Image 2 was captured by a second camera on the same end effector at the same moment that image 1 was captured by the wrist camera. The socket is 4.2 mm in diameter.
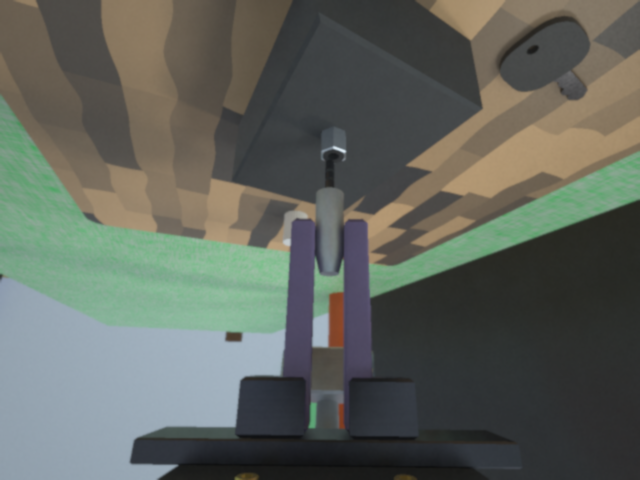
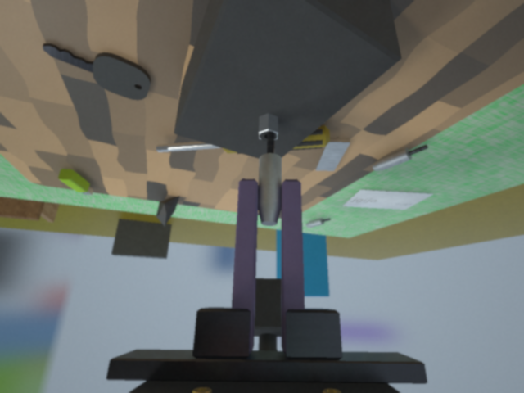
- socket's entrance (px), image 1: (333, 156)
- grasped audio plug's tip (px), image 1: (329, 161)
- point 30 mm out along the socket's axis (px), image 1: (332, 231)
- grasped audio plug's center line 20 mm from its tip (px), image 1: (329, 209)
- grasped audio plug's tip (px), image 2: (271, 132)
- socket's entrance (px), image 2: (268, 136)
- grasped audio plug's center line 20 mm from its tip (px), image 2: (270, 171)
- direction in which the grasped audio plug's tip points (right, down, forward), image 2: [0.02, -0.94, 0.35]
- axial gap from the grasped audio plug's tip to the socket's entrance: 0.2 mm
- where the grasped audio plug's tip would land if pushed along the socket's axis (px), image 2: (271, 132)
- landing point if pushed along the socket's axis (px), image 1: (329, 161)
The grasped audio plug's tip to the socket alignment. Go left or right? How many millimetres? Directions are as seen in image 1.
1.3 mm right
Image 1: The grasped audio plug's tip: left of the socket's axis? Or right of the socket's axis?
left
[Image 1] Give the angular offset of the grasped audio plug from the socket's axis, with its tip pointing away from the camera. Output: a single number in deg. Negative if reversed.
-1
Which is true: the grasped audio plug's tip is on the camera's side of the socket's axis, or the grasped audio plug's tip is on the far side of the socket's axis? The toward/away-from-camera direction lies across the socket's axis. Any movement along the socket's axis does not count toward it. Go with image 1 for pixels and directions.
far side
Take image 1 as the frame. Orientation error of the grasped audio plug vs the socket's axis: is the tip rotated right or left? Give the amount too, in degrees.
0 degrees
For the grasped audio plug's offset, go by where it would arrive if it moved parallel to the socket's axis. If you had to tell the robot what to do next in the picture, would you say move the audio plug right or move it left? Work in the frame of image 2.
I'd say move it left.
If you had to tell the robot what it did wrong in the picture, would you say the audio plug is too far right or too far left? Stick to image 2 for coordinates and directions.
I'd say it's too far right.
